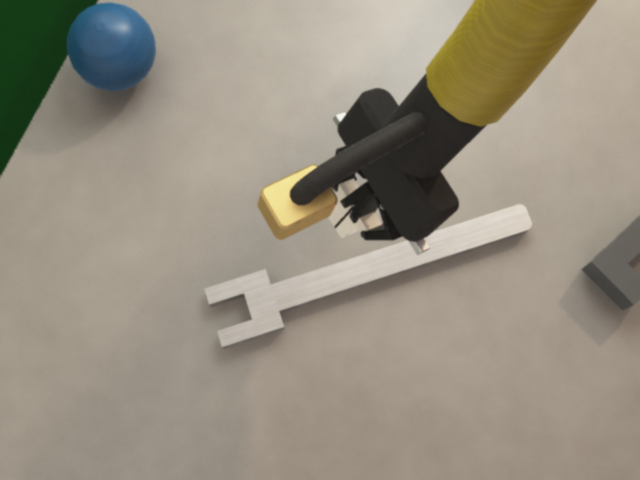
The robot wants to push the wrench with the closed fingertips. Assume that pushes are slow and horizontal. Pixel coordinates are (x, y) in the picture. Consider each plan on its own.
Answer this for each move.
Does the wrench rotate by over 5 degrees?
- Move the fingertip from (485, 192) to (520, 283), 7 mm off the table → Yes
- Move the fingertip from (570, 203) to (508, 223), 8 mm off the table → No
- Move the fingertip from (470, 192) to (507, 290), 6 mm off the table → Yes
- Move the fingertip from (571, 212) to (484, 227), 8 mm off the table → No
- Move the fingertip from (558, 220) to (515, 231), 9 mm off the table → No
